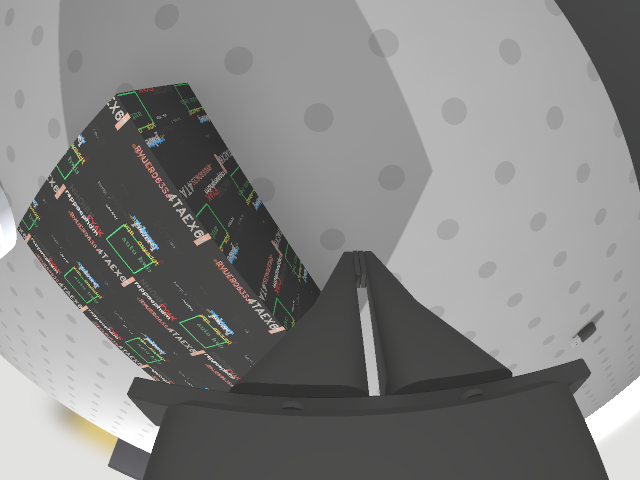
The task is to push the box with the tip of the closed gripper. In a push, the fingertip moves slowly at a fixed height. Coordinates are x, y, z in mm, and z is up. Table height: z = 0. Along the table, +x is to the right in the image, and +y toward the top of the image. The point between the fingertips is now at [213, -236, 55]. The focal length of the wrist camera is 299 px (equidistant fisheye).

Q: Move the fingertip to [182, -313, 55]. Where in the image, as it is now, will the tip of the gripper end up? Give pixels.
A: [289, 373]

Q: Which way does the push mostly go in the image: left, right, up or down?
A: down

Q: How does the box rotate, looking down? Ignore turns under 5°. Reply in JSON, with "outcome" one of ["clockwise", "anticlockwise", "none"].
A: {"outcome": "clockwise"}

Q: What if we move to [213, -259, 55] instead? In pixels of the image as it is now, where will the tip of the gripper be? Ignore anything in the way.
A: [353, 301]

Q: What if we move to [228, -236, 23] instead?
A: [383, 219]

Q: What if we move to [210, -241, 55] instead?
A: [349, 266]

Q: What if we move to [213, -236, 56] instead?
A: [357, 259]

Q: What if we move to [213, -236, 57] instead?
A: [358, 261]

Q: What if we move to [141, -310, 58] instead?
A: [213, 367]

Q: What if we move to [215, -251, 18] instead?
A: [354, 240]
